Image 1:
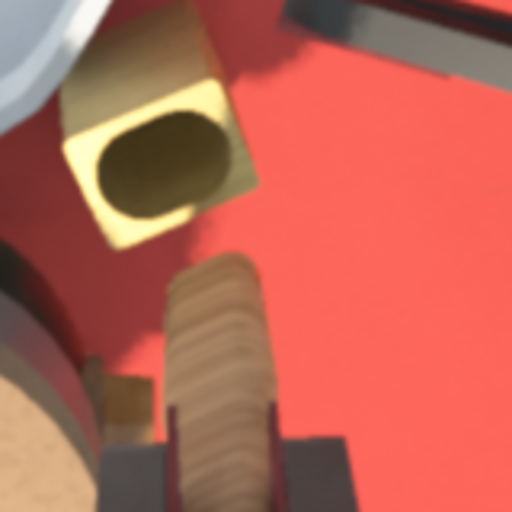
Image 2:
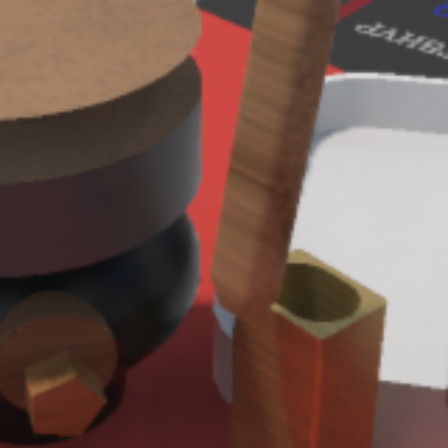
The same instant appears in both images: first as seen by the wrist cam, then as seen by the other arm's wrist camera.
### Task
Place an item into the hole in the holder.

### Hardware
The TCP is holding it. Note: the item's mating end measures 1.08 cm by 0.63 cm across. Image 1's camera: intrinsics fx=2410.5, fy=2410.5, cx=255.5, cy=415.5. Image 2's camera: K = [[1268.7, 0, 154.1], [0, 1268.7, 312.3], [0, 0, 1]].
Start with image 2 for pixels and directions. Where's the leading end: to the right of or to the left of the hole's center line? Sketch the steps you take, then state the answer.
Leading end at (239, 309), hole at (309, 291)
Gap along the axis ≈ 3.3 mm
Pushed straight in, it lands at (239, 329)
Its miss has a component of 68.7 px to the left
Scale that way ≈ 7.18 px/mm
Offset = 68.7 / 7.18 = 9.6 mm
Answer: Left

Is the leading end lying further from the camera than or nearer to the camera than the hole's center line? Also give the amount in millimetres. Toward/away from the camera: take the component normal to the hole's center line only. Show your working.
Image 2: leading end at (239, 309), hole at (309, 291)
Image 1: leading end at (212, 281), hole at (163, 165)
Let g be the gap along the axis, d the offset away from image 2's camera, and s the offset to the right in image 2
s ≈ -9.6 mm
In image 2 it looks -3.0 mm out along the axis: 0.81 g + 0.58 d + 0.02 s = -3.0
In image 1 it looks 2.7 mm across the axis (right is positive): -0.83 d + 0.55 s = 2.7
Solving: g = 3.4 mm, d = -9.6 mm
Answer: 9.6 mm nearer

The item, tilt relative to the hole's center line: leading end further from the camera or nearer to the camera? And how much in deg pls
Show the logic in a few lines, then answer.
If it were straight, the item would be seen about 54° from end-on
It's seen about 62° from end-on
Its rear end leans 62 - 54 = 8° further from the camera, so its leading end points nearer to the camera
Answer: 8° nearer
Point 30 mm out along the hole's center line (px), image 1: (182, 257)
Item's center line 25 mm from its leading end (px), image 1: (215, 324)
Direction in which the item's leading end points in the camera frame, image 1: [-0.03, -0.23, 0.97]
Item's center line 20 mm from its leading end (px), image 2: (265, 174)
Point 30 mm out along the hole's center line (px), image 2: (321, 101)
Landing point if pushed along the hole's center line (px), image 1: (210, 270)
